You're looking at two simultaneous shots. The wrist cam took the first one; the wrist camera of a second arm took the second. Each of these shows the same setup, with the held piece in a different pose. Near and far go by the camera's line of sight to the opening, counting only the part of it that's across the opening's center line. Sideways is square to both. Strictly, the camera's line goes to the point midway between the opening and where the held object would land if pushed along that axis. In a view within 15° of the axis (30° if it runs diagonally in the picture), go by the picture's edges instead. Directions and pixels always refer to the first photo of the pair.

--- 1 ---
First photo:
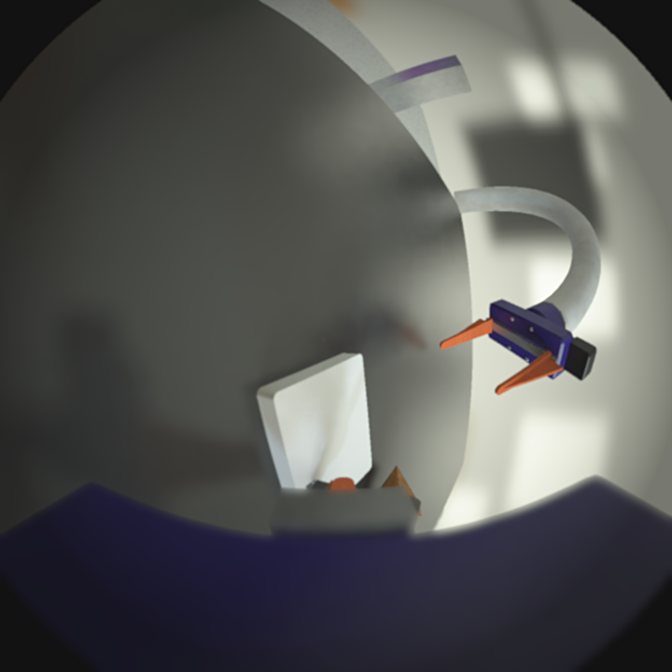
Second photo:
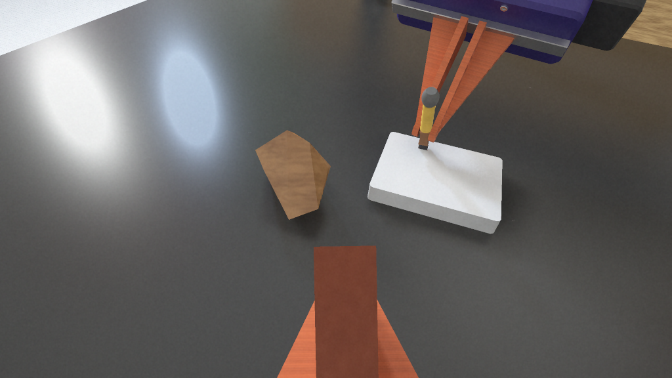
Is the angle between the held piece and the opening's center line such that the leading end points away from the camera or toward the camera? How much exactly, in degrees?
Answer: 13° toward

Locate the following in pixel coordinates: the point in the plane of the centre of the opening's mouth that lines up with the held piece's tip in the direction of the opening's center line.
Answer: [313, 486]

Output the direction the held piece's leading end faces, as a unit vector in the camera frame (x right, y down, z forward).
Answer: [-0.92, -0.04, 0.39]

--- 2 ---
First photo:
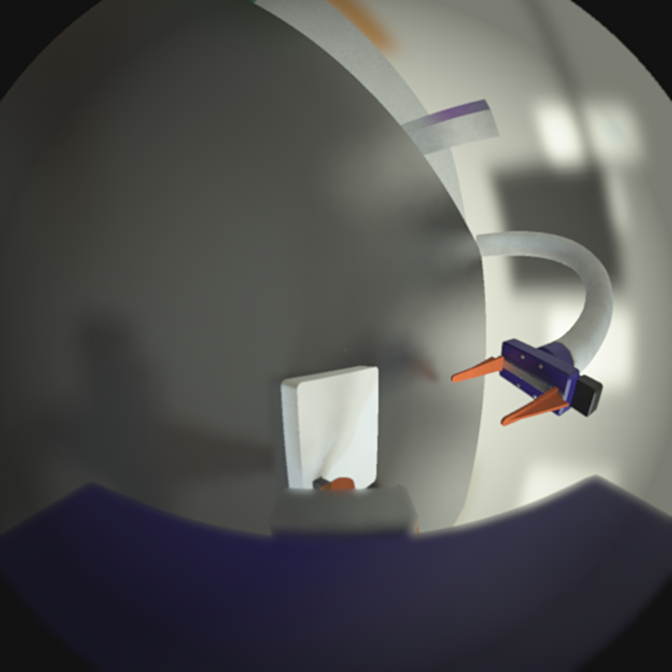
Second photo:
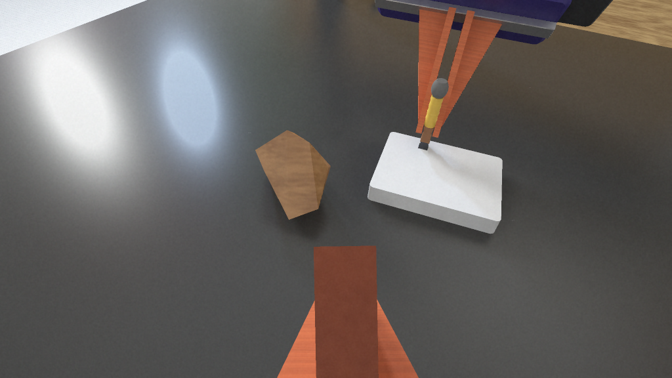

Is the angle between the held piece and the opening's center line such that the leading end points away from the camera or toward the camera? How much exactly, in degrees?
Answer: 0°

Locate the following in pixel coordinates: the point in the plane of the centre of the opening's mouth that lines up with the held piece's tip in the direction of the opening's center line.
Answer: [317, 483]

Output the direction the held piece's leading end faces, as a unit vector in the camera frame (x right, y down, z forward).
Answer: [-0.75, 0.01, 0.66]

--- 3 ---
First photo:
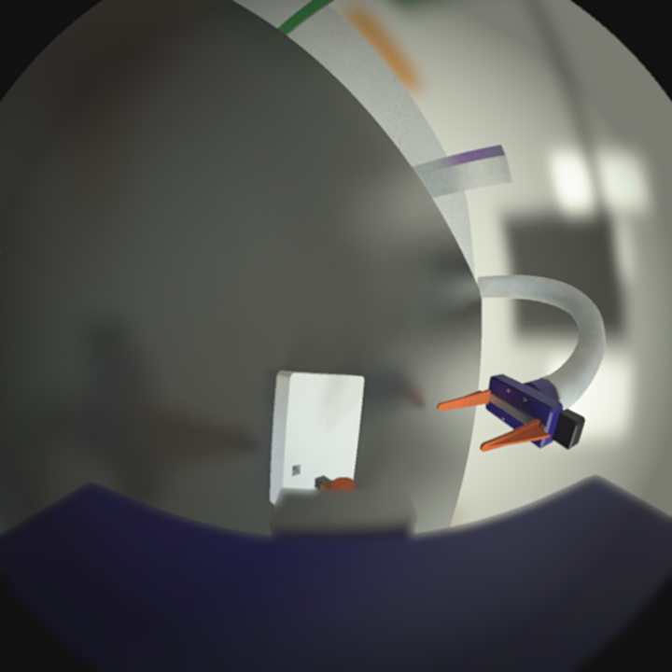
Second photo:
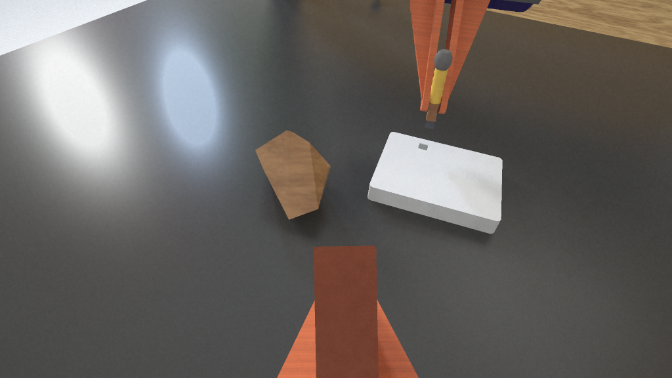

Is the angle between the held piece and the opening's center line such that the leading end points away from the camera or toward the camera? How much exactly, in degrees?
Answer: 2° away

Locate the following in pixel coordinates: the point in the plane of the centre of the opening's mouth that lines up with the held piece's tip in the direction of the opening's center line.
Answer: [296, 469]

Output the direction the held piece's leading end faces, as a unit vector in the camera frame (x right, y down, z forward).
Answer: [-0.69, -0.04, 0.72]

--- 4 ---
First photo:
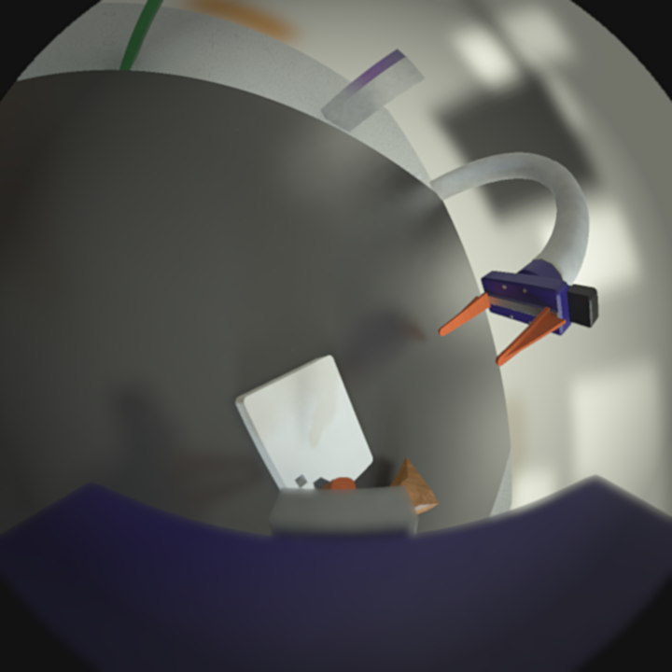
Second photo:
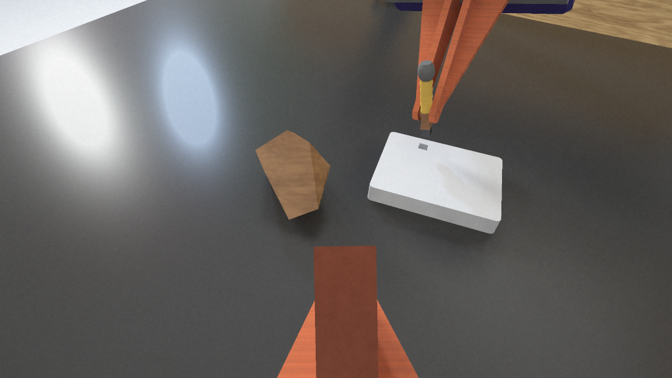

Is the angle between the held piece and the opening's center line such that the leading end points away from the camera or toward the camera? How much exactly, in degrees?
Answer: 11° toward

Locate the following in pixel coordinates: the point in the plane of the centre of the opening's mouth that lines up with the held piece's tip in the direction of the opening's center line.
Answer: [303, 479]

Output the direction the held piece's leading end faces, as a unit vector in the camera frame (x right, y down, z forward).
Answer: [-0.75, 0.01, 0.66]

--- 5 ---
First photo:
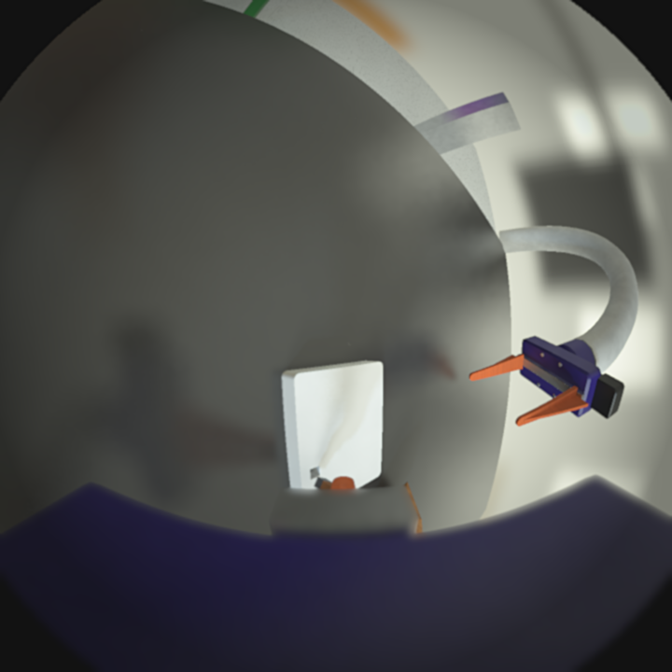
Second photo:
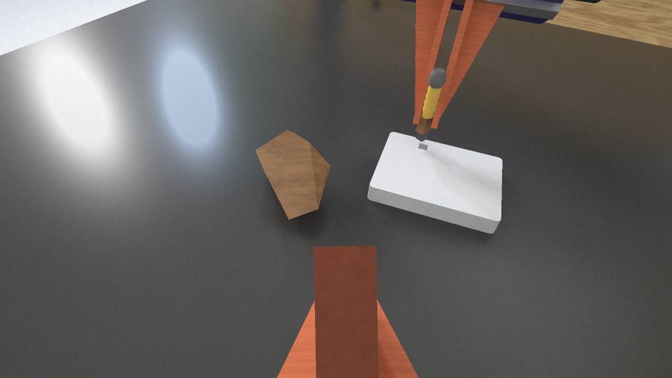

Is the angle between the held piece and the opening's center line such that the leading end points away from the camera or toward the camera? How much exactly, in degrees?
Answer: 1° away

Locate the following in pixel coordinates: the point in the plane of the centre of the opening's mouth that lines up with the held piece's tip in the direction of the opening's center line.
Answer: [313, 478]

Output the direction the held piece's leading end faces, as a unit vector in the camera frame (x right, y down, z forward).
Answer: [-0.65, 0.01, 0.76]
